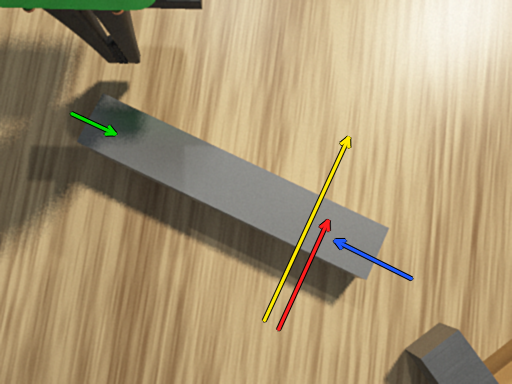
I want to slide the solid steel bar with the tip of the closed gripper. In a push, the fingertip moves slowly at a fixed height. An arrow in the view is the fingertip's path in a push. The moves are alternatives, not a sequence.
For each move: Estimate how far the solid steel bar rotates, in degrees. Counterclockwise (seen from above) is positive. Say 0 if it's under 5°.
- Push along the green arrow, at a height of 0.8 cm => 0
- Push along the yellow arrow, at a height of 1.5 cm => 40
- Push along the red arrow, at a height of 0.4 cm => 15
